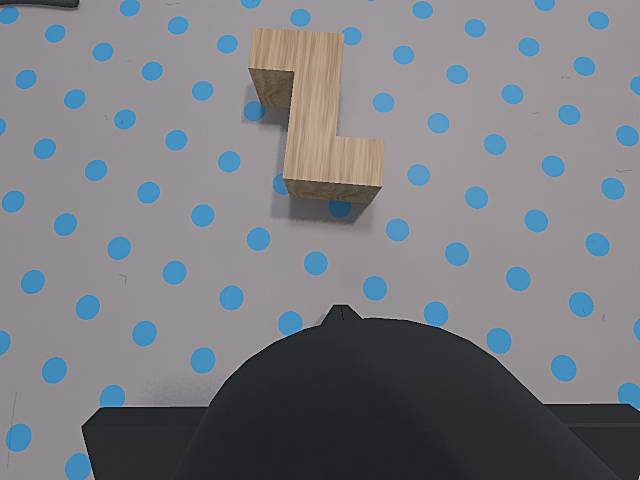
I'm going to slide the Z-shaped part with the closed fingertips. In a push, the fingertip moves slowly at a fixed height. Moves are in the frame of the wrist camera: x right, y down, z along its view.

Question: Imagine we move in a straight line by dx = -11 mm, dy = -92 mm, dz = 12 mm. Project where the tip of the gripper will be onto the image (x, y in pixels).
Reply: [319, 150]

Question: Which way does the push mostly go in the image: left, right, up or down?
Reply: up

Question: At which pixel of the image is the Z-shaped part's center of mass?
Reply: [315, 120]

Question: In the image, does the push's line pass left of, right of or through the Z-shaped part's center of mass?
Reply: Through it

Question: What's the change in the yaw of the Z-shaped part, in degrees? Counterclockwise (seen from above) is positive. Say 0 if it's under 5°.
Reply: 0

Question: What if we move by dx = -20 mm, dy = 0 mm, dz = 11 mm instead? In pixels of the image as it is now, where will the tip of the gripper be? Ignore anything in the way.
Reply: [305, 304]
